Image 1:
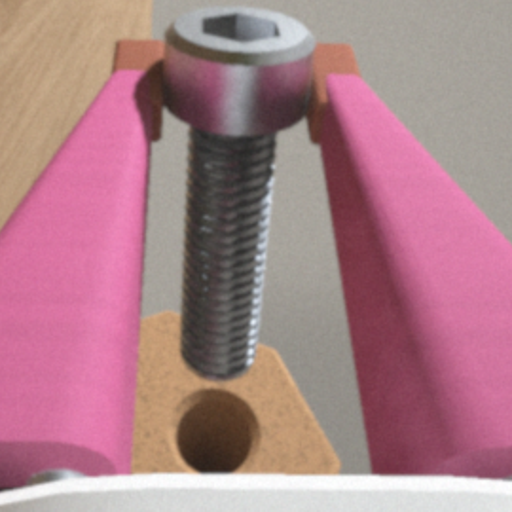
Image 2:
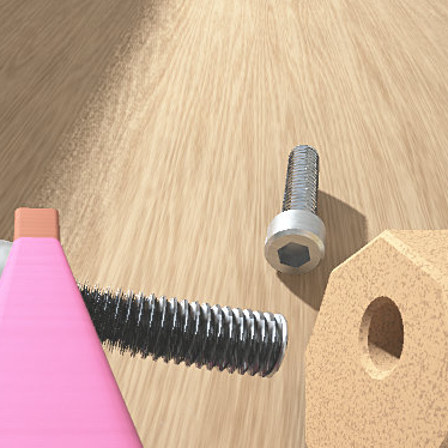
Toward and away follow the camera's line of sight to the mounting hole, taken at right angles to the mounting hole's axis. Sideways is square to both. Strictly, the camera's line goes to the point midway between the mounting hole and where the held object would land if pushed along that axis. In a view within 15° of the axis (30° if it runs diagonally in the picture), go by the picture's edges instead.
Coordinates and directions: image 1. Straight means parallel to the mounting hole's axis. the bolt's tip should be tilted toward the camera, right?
no

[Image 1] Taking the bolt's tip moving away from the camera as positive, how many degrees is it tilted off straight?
-8°

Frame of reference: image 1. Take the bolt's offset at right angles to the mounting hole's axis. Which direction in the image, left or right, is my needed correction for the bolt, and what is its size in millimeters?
Right, 0.6 mm
